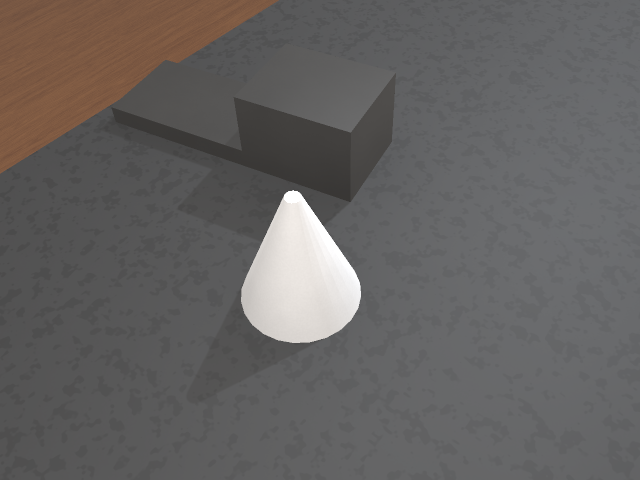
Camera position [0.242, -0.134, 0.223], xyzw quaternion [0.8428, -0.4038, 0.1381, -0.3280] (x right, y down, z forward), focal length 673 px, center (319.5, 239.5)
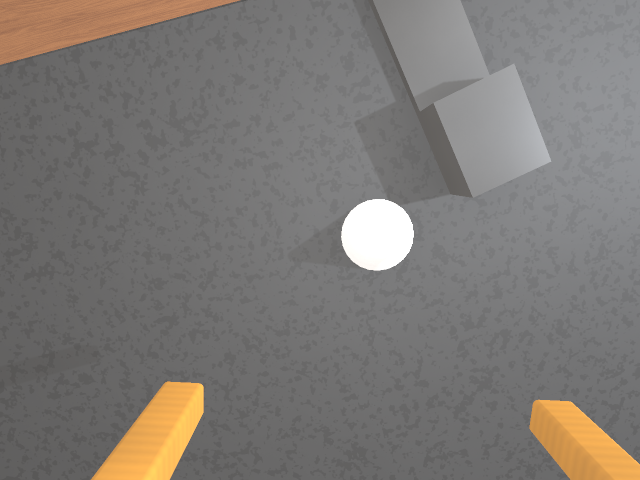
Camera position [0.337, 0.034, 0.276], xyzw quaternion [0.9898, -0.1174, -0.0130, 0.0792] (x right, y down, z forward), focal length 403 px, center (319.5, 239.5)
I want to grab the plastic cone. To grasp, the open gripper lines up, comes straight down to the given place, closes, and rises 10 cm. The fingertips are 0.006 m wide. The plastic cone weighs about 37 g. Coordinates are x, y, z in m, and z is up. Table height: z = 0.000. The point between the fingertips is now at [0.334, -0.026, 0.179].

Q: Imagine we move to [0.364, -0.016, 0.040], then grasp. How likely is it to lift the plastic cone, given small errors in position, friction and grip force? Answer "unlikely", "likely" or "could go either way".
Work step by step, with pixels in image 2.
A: Open fingertips: [315, 243] and [458, 250]
Their height above the table: 0.040 m
Way in: clear.
The fingers overlap it by 0.016 m from their tips.
Width at the pads: 0.017 m
Once gripped, the pads press on it about 20° from head-on.
Weight: about 37 g
Center of mass: [380, 238], 0.001 m horizontally from the middle of where it's gripped
The pads can hold that.
Answer: likely

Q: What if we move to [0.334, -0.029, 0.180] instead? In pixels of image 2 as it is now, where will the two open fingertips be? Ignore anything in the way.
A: [205, 409] and [534, 425]

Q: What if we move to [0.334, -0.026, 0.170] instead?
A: [212, 382] and [514, 396]

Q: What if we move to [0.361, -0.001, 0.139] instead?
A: [292, 252] and [537, 264]

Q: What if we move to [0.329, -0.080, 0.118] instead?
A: [267, 436] and [465, 445]
